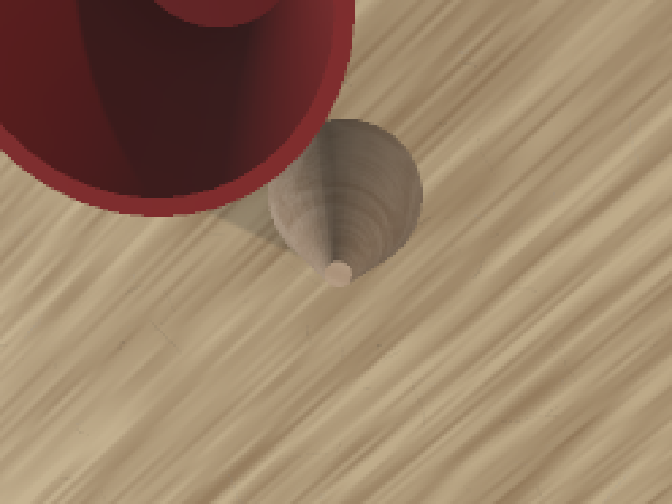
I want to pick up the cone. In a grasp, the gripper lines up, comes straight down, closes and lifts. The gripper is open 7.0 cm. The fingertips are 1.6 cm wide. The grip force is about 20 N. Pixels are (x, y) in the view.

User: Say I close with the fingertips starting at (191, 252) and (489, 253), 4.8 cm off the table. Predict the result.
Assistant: It's held firmly, and lifts cleanly.
